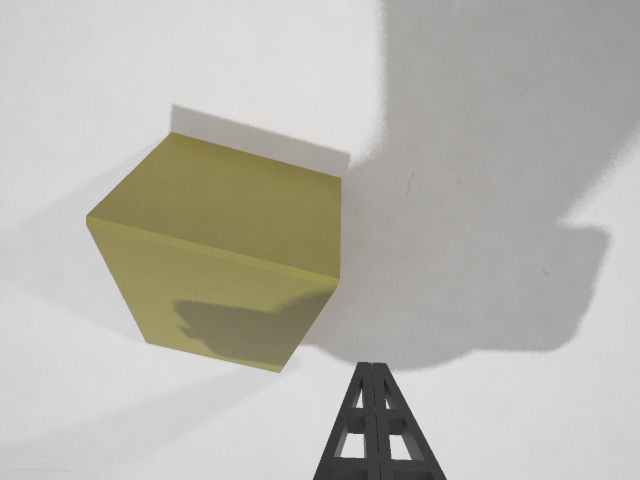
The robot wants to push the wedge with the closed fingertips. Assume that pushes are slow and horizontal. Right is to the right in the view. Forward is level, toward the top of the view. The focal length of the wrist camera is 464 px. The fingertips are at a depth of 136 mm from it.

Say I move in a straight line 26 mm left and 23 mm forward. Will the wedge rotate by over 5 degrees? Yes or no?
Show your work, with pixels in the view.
The push goes from (371, 368) to (278, 305).
In the view, it goes mostly left.
The center of mass is at (229, 268). Projected to the push's height, it's at (227, 273).
The push's line passes through the center of mass.
Pushing left, through the center of mass, slides it with almost no turn.
Answer: No
